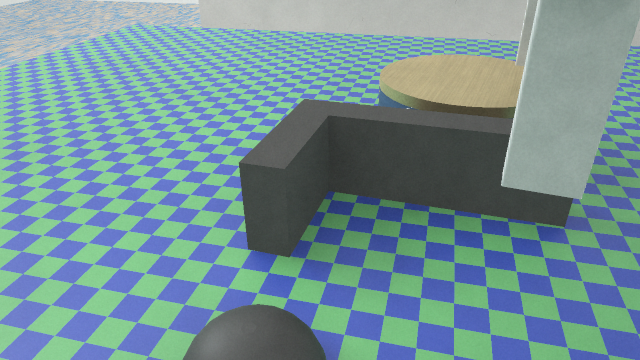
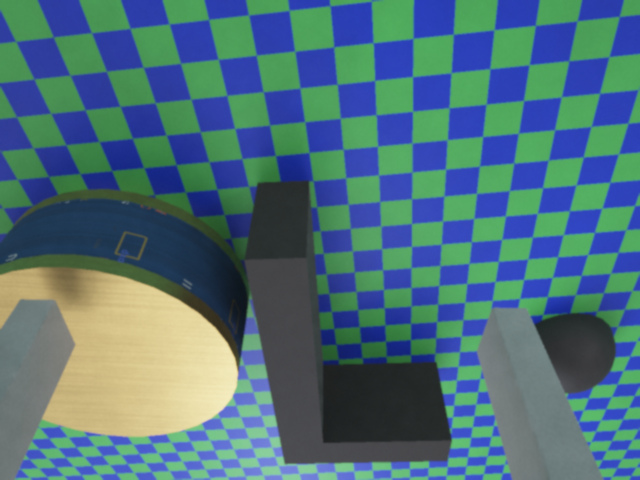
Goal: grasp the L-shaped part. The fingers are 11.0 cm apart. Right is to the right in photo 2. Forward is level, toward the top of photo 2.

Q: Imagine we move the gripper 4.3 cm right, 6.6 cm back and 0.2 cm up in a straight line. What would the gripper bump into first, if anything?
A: Nothing
